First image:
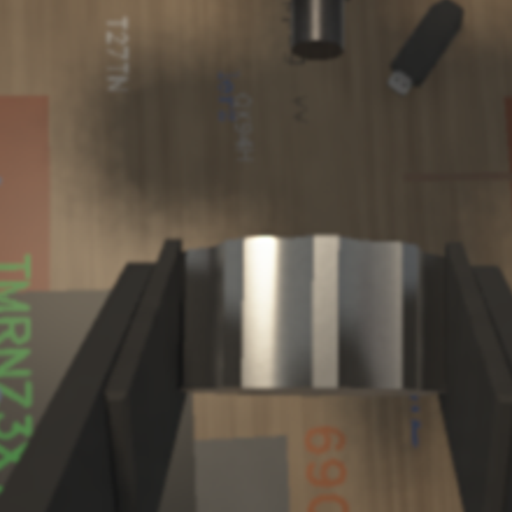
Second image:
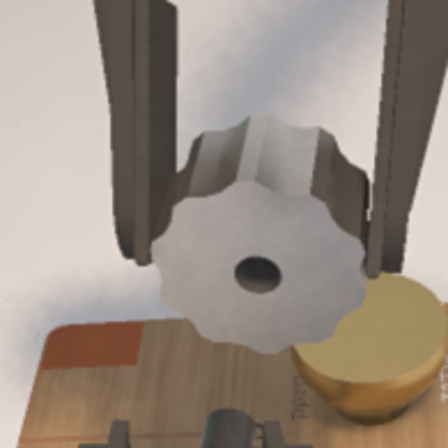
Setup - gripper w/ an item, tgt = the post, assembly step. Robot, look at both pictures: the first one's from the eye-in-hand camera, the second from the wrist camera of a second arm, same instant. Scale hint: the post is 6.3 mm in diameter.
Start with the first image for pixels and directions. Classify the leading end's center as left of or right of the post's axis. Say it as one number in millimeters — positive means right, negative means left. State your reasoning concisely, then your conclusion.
Leading end at x=313, y=262, post at x=317, y=50
Gap along the axis ≈ 25.7 mm
Pushed straight on, it lands at x=315, y=44
Its miss has a component of 2.0 px left
Scale that way ≈ 8.51 px/mm
Offset = 2.0 / 8.51 = 0.2 mm
Final answer: -0.2
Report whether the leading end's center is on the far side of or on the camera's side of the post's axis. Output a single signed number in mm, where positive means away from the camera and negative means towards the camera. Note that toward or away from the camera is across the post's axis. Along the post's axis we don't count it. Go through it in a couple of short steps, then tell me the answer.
The first image: leading end at x=313, y=262, post at x=317, y=50
The second image: leading end at x=257, y=275, post at x=231, y=425
Let g be the gap along the axis, d the offset away from the first image's camera, and s the offset to the right in the first image
s ≈ -0.2 mm
In the first image it looks 23.1 mm out along the axis: 0.93 g + 0.38 d = 23.1
In the second image it looks 20.9 mm out along the axis: 0.77 g - 0.63 d - 0.1 s = 20.9
Solving: g = 25.6 mm, d = -1.9 mm
Final answer: -1.9
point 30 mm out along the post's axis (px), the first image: x=315, y=301
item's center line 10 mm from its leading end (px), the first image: x=312, y=350
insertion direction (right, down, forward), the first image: [0.00, -0.99, 0.12]
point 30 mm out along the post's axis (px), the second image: x=260, y=264
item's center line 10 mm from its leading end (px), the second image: x=266, y=228
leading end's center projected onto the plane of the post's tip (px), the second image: x=232, y=416
